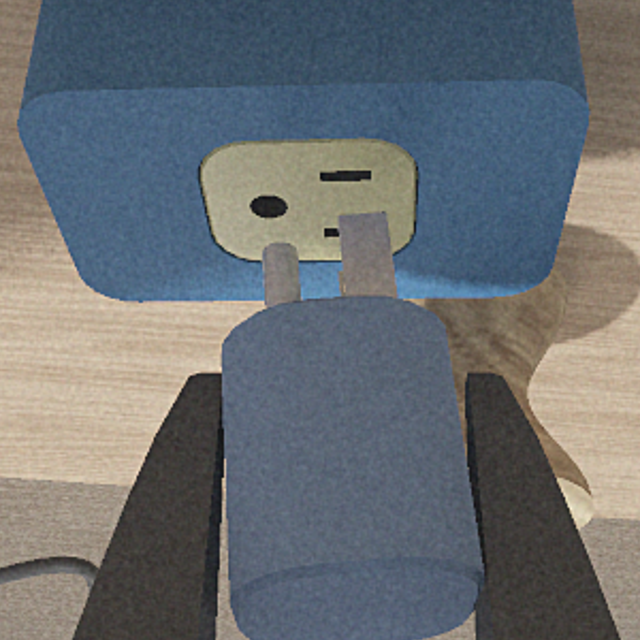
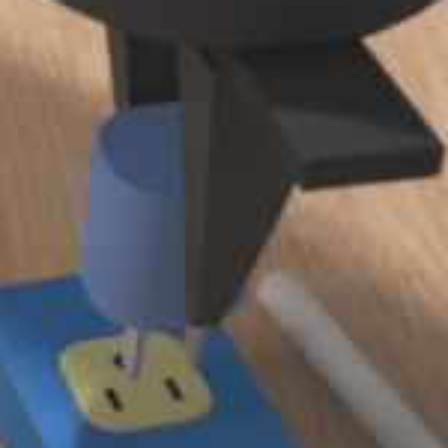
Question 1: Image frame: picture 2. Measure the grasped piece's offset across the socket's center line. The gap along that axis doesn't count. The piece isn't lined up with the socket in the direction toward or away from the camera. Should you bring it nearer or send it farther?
Farther
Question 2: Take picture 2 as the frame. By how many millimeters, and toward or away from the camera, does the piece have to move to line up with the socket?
0.9 mm away from the camera.
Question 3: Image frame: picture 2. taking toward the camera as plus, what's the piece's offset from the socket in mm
+0.9 mm
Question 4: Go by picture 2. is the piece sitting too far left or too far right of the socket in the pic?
too far right
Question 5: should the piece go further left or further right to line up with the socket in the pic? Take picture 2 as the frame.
further left
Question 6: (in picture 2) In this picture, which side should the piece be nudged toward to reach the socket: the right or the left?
It should be nudged toward the left.
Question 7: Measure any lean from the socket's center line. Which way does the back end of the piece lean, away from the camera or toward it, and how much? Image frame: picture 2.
Toward the camera, 5 degrees.
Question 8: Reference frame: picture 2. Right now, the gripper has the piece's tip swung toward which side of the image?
Left
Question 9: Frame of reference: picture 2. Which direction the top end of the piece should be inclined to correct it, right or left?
It should be inclined to the left.
